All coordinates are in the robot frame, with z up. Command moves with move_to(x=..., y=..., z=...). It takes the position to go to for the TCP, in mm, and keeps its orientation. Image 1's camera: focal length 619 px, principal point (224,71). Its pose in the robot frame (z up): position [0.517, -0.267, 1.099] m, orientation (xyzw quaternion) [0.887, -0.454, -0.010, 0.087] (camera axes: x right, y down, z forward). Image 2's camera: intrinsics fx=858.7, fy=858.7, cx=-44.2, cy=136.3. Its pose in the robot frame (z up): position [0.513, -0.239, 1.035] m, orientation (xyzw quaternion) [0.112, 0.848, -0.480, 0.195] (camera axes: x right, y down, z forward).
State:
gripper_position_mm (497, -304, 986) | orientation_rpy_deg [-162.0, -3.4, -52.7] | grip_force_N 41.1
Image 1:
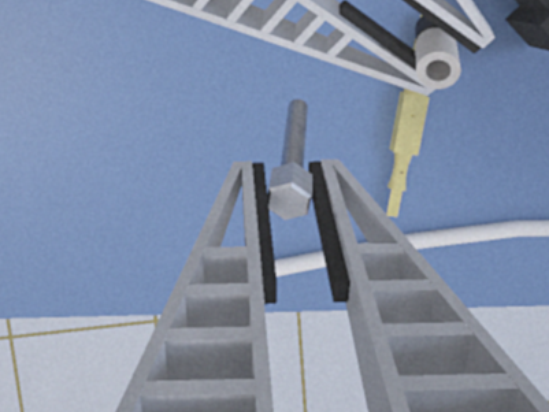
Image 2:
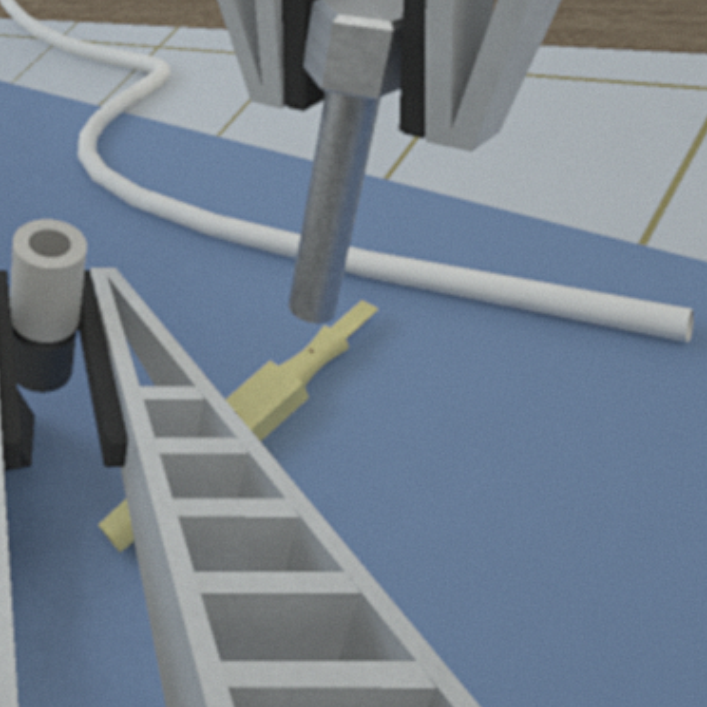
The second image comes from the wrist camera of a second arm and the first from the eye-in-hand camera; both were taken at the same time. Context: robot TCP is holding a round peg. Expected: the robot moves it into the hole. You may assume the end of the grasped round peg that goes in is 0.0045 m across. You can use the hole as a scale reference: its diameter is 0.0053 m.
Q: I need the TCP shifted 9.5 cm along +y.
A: move_to(x=497, y=-209, z=986)
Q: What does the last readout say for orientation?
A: [-162.0, -3.4, -52.7]
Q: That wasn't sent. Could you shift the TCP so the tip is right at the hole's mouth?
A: move_to(x=522, y=-322, z=991)
